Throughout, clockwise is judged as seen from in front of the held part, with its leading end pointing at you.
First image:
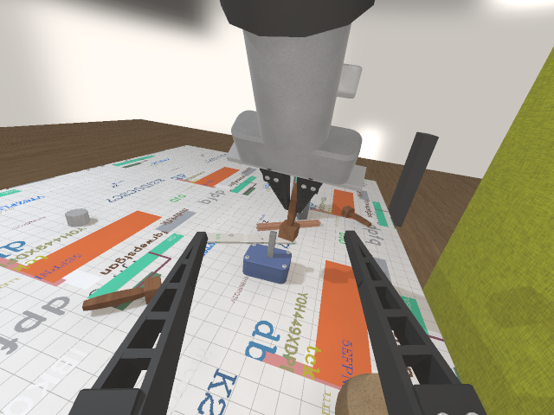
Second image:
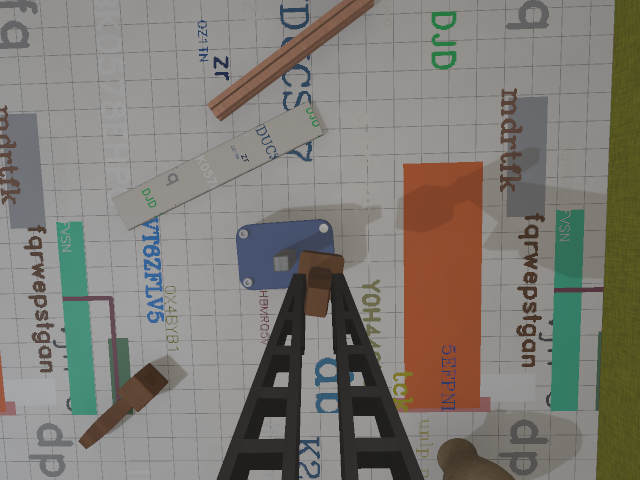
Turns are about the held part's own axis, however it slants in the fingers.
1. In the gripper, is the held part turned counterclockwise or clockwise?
Counterclockwise
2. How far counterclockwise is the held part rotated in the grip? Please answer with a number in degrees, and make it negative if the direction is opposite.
8
